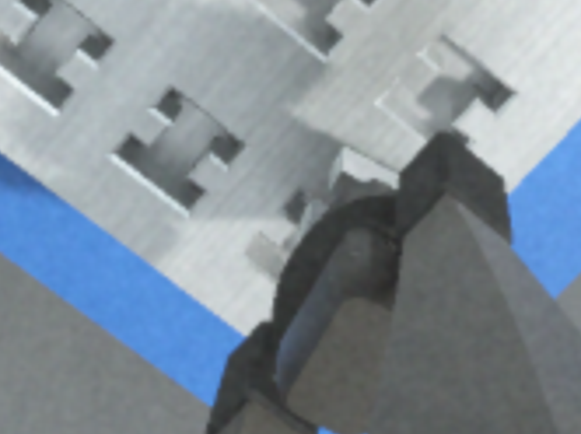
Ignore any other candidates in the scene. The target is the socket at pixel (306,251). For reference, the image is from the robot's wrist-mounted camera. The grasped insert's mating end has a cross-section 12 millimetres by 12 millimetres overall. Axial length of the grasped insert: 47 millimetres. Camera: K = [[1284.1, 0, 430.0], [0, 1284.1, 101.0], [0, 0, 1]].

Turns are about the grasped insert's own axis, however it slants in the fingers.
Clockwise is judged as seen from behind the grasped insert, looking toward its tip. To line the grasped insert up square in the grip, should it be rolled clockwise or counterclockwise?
clockwise
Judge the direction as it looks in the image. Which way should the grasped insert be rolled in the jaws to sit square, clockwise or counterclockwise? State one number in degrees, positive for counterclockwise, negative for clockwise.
-11.1
